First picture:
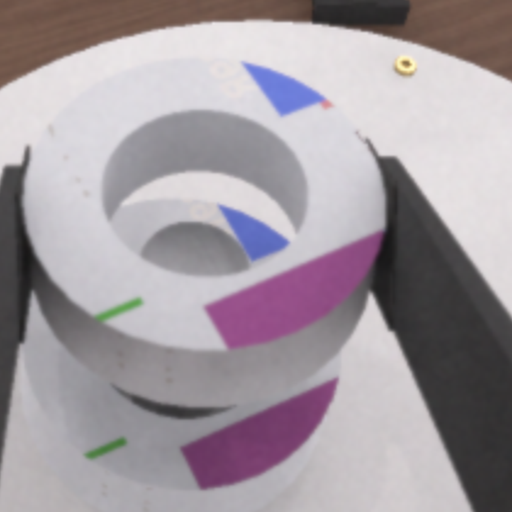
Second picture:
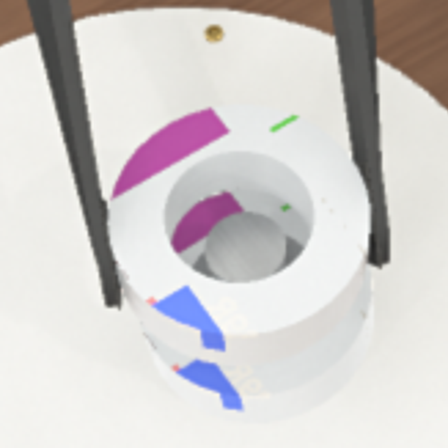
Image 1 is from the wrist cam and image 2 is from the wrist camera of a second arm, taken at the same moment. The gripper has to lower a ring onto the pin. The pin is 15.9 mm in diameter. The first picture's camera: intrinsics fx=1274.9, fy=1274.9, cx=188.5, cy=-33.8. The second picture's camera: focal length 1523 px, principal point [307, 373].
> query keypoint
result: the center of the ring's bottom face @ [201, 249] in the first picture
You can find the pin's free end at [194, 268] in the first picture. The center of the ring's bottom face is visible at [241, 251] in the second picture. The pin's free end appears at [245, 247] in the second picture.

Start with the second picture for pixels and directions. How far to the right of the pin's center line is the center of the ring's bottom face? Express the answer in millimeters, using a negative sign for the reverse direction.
-1
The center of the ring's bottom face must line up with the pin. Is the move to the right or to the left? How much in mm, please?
1 mm right
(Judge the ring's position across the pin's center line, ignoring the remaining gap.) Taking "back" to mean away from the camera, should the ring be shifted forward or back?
back
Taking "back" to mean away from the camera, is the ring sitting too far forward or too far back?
too far forward
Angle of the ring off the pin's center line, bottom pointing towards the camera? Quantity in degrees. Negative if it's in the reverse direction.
-2.0
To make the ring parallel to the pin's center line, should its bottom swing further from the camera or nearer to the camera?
Nearer
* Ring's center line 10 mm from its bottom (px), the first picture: [203, 206]
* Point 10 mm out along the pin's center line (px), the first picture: [201, 228]
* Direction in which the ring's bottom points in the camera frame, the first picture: [-0.03, 0.74, 0.67]
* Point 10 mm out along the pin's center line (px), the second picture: [240, 221]
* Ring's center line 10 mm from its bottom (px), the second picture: [239, 226]
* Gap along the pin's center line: 2 mm
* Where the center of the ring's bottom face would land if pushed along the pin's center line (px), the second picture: [242, 256]
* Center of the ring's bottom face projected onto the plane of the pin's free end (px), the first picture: [199, 257]
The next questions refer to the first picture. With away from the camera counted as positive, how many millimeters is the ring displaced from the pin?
2 mm
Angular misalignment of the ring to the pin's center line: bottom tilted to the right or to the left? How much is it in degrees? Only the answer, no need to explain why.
4.2 deg right
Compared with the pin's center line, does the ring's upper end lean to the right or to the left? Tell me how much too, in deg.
4.2 deg left
